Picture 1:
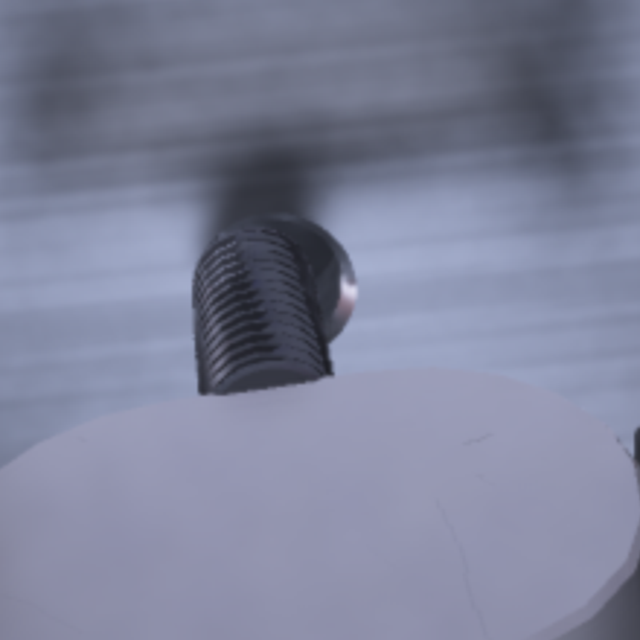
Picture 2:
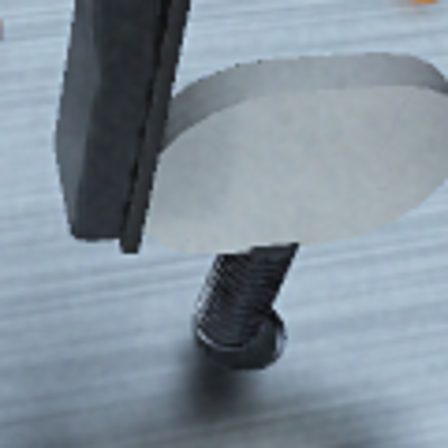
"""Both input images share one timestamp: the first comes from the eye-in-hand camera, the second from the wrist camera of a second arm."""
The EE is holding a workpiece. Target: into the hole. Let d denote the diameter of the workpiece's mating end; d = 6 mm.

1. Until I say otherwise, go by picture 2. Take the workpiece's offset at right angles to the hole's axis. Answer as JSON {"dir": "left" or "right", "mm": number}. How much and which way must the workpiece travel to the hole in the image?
{"dir": "right", "mm": 1.3}
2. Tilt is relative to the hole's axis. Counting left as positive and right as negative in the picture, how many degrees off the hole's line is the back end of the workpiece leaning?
-4°
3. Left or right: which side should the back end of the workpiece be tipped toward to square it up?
Left
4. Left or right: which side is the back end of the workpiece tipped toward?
Right
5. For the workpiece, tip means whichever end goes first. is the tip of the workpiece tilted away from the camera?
no
